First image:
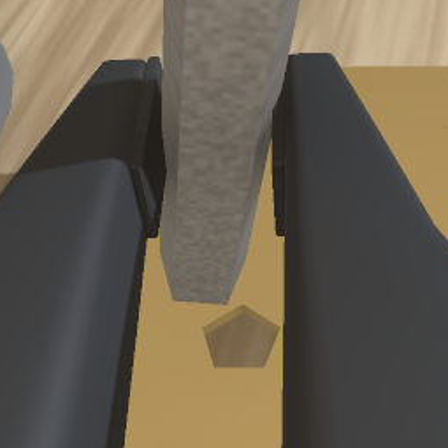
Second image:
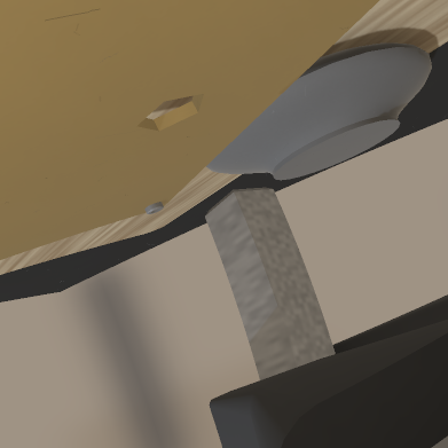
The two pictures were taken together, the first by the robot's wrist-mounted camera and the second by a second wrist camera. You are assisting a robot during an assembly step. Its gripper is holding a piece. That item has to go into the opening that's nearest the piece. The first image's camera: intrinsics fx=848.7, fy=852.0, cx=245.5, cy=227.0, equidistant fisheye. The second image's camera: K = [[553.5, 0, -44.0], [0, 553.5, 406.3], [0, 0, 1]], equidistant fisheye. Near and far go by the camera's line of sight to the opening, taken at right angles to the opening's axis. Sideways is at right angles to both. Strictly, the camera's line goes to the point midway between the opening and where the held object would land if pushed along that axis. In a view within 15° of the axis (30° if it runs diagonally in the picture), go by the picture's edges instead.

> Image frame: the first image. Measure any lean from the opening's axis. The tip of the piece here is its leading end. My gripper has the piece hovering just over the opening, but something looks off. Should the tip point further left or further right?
Further right.
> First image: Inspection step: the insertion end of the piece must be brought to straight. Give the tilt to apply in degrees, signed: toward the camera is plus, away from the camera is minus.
13°
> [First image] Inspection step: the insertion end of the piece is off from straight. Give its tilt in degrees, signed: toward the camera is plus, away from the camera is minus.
-13°
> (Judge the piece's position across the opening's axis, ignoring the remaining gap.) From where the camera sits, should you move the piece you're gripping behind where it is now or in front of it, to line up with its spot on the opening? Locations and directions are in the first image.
In front
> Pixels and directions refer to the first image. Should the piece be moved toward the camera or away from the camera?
toward the camera
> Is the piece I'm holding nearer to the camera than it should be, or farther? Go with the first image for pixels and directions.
It's farther than it should be.
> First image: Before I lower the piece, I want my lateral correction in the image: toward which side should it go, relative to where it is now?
The right.
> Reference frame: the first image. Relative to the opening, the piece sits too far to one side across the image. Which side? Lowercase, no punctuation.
left
